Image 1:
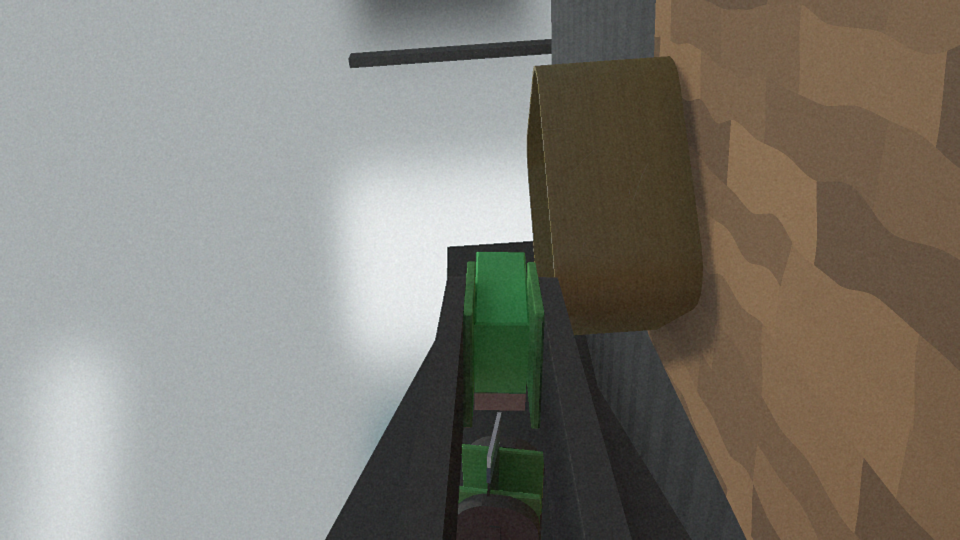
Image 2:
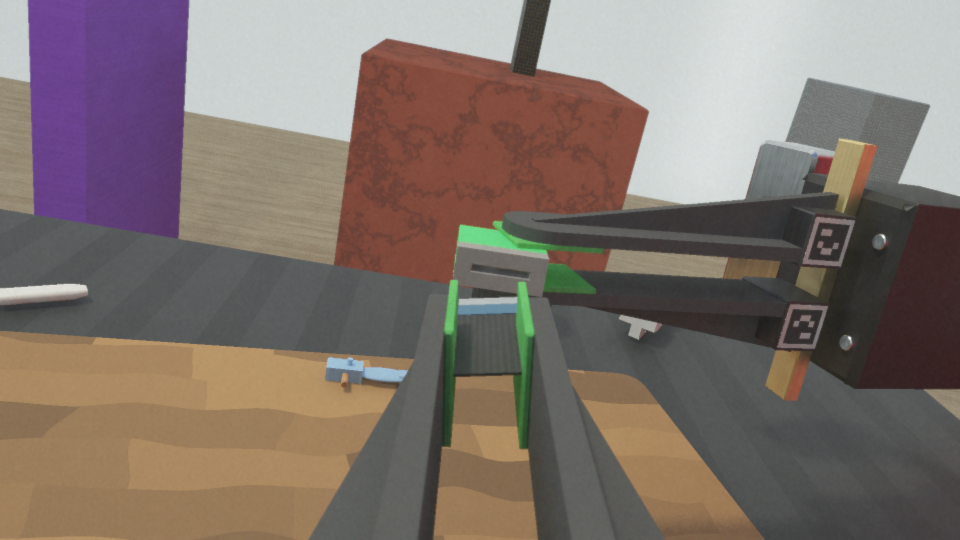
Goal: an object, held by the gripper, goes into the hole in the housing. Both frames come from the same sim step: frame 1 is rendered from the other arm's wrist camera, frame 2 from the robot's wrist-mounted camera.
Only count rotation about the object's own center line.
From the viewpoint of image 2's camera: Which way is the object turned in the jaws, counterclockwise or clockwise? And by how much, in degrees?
4 deg counterclockwise
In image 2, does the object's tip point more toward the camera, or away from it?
Away
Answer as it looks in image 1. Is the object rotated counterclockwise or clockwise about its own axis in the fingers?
Clockwise
